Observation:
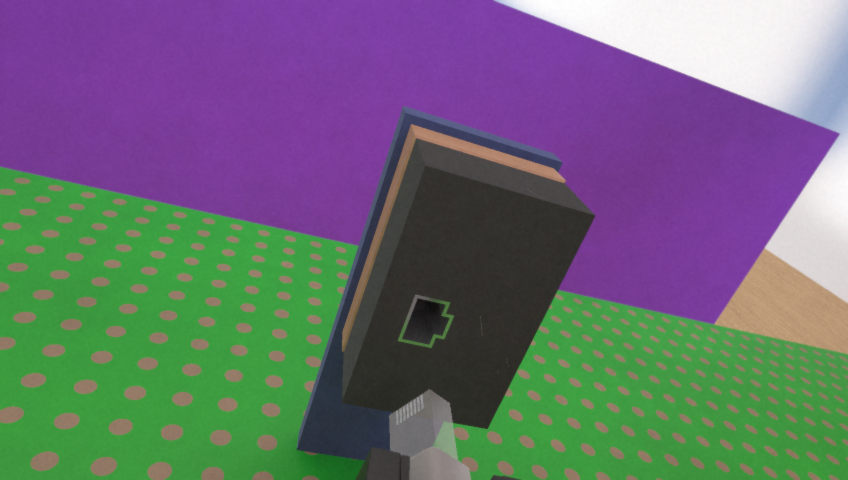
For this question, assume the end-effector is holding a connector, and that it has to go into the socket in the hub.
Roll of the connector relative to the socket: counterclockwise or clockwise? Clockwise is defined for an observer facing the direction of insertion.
clockwise
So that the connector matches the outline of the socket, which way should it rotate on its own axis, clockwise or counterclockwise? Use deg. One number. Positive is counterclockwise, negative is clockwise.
29
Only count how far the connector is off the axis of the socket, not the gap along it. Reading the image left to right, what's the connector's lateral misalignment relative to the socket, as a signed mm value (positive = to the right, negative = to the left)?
-4.1 mm
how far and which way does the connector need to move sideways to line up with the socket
4.1 mm right
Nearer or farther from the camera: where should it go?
nearer
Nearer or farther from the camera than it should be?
farther
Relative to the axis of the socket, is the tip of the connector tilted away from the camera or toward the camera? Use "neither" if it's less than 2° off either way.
toward
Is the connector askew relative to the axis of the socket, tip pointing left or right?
right
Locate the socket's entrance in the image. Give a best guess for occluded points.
(423, 321)
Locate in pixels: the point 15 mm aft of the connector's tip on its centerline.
(424, 472)
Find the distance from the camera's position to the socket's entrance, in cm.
13.2 cm
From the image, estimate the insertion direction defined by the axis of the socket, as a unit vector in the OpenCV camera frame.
[-0.11, -0.44, 0.89]
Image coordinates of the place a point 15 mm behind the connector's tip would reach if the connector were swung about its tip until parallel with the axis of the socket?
(427, 465)
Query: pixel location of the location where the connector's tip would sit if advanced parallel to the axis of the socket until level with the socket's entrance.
(411, 350)
